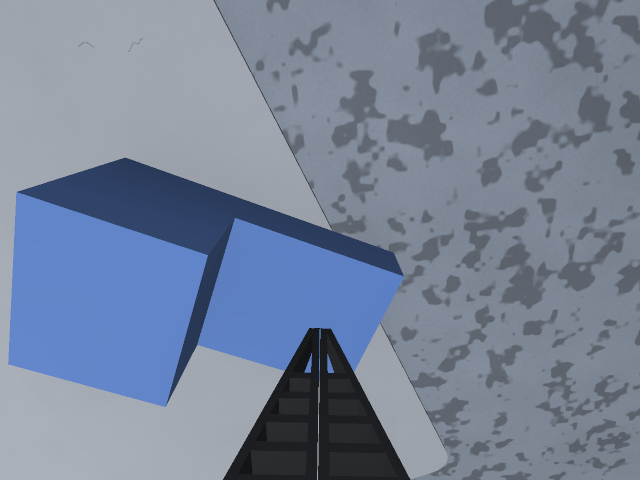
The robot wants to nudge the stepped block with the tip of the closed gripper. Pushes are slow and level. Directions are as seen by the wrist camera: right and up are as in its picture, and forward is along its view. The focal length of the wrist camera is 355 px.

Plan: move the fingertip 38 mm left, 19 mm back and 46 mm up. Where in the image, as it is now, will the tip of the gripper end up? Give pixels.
(170, 172)

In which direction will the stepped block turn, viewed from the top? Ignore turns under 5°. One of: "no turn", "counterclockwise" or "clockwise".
counterclockwise

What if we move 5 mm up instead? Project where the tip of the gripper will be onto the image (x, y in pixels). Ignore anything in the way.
(319, 320)

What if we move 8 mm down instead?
(319, 362)
